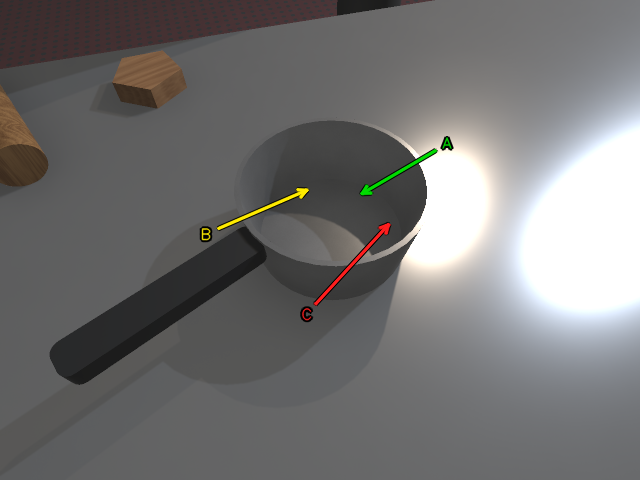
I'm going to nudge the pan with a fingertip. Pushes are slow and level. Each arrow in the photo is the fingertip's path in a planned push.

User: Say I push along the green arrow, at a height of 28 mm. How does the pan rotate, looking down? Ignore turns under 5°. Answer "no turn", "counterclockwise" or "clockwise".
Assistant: no turn
